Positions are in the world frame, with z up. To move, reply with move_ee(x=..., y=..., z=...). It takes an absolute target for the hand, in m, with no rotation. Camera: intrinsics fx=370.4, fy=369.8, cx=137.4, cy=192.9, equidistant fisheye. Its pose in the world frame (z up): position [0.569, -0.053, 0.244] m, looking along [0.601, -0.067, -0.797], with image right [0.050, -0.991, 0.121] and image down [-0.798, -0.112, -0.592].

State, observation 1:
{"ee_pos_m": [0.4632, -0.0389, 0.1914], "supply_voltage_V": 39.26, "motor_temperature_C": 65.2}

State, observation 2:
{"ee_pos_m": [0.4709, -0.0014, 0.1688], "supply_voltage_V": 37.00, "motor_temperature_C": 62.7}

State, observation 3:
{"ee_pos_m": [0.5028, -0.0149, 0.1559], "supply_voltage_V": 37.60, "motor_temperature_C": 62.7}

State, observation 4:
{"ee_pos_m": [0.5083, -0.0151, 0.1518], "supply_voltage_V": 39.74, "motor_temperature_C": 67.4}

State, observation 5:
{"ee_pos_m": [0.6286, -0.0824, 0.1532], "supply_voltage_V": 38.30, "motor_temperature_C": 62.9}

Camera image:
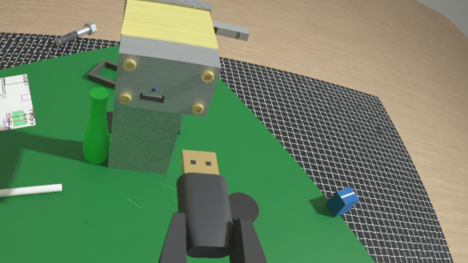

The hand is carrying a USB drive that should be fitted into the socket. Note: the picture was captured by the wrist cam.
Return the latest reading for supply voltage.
38.30 V
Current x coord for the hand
0.6286 m
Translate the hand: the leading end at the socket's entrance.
move_ee(x=0.6844, y=-0.0680, z=0.1318)
